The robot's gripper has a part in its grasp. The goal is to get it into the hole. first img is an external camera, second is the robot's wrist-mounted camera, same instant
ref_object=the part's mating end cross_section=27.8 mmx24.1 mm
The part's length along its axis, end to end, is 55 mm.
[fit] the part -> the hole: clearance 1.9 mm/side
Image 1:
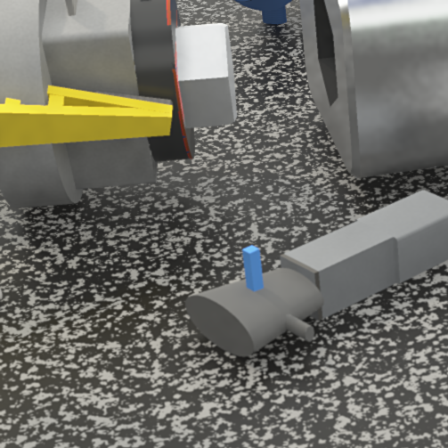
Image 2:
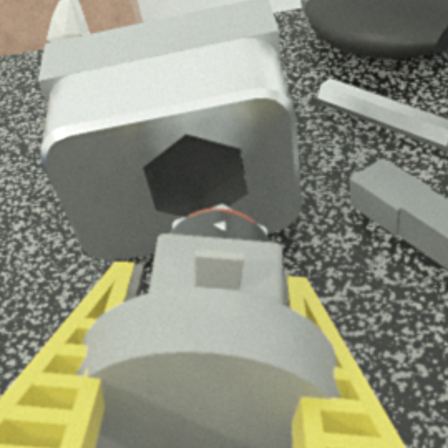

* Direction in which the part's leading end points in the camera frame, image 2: [0.08, -0.78, 0.62]
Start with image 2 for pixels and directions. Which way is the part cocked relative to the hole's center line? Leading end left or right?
Right
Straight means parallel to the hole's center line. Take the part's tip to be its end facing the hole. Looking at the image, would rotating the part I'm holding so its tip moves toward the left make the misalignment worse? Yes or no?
No
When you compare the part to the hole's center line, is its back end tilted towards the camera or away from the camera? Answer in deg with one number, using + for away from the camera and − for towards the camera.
1
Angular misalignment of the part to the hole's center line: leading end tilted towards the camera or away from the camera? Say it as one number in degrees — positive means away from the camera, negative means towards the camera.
-1
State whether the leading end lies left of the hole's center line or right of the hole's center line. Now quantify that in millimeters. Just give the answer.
4.2 mm right
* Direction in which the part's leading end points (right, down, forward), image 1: [0.99, -0.09, 0.06]
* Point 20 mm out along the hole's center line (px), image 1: [246, 57]
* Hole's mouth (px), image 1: [325, 47]
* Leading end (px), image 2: [218, 242]
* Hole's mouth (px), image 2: [196, 181]
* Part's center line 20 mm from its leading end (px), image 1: [149, 79]
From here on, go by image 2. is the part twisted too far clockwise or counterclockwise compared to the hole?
clockwise
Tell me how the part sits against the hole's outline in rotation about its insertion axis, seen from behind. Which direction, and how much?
Clockwise, 13 degrees
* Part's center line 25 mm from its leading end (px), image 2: [212, 316]
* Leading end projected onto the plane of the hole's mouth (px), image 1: [328, 60]
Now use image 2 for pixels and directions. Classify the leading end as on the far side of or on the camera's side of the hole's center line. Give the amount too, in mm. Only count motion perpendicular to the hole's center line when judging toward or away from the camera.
1.6 mm to the far side
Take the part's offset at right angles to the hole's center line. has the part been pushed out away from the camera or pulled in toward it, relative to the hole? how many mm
pushed out away from the camera, 1.6 mm
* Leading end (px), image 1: [231, 72]
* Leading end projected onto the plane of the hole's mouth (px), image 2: [211, 183]
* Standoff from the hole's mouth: 24.6 mm
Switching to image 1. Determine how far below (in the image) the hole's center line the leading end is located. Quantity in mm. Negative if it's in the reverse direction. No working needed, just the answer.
3.3
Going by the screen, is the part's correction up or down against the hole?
The correction is up on the screen.
